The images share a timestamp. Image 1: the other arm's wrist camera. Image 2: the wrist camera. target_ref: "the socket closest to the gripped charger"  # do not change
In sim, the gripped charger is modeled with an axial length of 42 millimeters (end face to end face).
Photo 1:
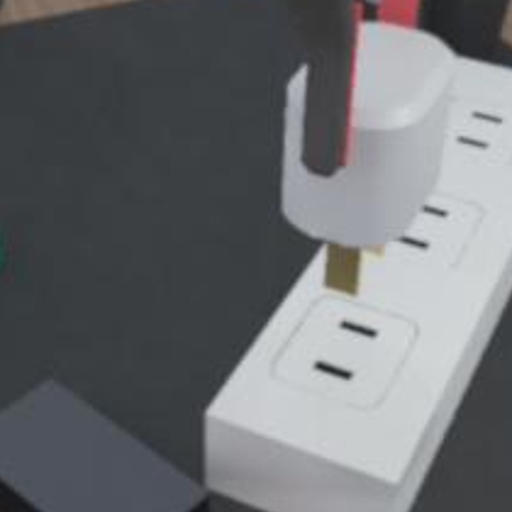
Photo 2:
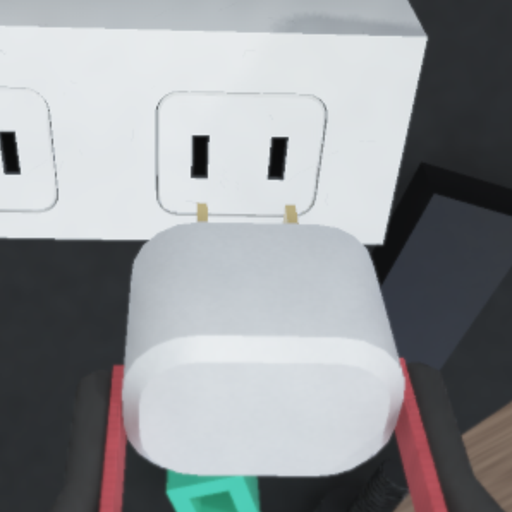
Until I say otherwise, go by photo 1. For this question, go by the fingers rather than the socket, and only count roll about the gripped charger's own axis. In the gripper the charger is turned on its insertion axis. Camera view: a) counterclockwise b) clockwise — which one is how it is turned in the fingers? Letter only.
b

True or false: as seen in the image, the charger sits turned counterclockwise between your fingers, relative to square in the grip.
False

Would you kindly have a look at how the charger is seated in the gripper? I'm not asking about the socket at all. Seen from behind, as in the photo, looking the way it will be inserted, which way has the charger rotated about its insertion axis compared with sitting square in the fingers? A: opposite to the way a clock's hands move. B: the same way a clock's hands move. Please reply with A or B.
B
